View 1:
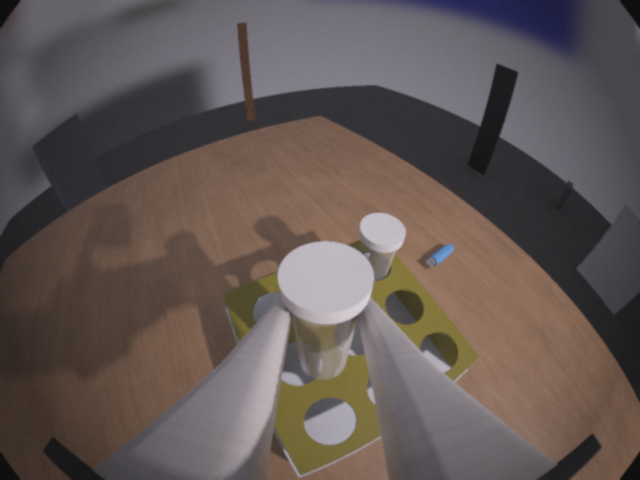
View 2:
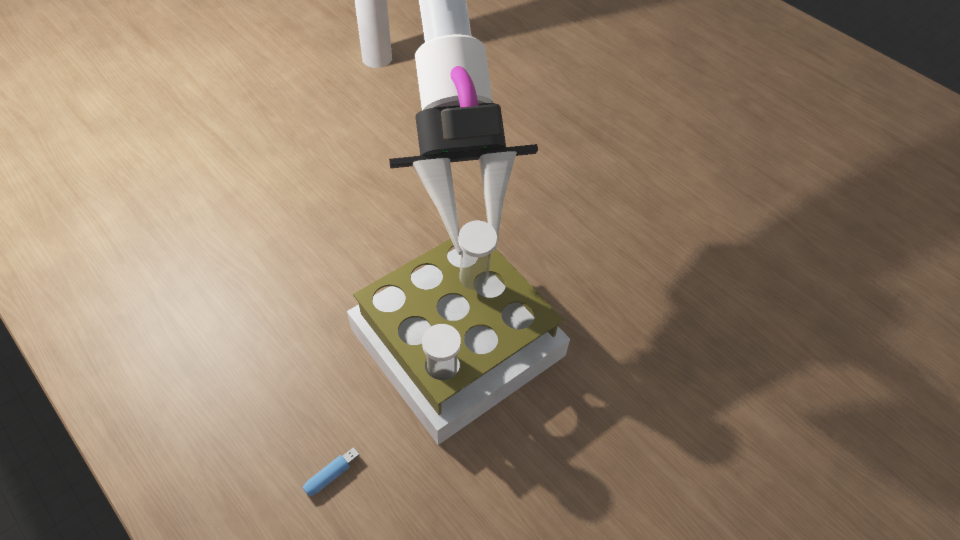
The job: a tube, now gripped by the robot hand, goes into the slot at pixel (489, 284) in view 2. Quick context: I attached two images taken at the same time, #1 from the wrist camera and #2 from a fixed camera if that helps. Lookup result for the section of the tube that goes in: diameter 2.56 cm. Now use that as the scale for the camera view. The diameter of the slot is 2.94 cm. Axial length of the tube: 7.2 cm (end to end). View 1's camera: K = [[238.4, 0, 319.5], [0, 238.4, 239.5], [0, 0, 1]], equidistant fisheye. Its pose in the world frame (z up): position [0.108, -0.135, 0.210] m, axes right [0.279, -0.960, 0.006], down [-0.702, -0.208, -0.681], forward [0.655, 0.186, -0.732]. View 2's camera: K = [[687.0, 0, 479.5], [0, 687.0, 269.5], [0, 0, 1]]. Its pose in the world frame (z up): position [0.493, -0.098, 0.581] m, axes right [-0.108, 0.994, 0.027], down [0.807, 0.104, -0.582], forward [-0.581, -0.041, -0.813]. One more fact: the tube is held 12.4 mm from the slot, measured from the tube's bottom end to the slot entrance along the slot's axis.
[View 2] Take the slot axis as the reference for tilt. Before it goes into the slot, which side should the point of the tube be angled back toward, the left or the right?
It should be angled back toward the right.

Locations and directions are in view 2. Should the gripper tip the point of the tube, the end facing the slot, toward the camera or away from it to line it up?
Toward the camera

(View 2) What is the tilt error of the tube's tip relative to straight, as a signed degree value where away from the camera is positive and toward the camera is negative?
+7.7°

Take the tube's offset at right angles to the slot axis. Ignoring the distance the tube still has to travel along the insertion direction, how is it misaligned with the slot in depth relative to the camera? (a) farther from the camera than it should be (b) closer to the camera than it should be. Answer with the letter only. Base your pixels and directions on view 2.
b

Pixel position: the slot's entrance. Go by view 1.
[298, 362]

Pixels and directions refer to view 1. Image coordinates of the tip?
[323, 359]

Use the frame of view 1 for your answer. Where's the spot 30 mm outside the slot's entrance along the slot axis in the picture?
[293, 348]

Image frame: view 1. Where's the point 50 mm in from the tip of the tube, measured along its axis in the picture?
[324, 310]

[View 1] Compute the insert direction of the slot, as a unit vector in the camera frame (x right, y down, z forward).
[-0.01, 0.68, 0.73]

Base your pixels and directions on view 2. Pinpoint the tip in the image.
[473, 277]

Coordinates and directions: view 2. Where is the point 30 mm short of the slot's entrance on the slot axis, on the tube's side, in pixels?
[490, 264]

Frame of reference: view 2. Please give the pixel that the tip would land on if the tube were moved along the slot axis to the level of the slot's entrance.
[473, 285]

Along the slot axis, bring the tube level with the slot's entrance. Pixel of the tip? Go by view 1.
[322, 364]

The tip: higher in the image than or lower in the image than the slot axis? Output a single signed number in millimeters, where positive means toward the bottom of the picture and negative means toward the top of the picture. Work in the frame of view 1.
0.9

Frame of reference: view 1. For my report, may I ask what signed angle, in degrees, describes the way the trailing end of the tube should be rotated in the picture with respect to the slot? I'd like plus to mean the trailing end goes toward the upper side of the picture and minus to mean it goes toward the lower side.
-7.9°

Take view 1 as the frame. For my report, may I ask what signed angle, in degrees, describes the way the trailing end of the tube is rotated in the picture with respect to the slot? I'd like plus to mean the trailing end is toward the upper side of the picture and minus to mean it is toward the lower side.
+7.9°
